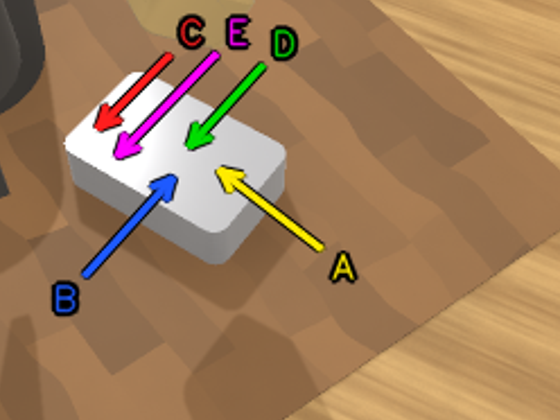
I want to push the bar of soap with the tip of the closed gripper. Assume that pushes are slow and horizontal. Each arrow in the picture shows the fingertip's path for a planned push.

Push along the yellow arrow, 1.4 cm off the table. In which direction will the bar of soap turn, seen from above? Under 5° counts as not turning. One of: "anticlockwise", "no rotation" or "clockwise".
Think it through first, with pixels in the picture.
The push goes from (320, 247) to (221, 171).
In the picture, it goes mostly left.
The center of mass is at (176, 164).
The push's line passes above the center of mass.
Pushing left, above the center of mass, turns it counterclockwise.
Answer: anticlockwise
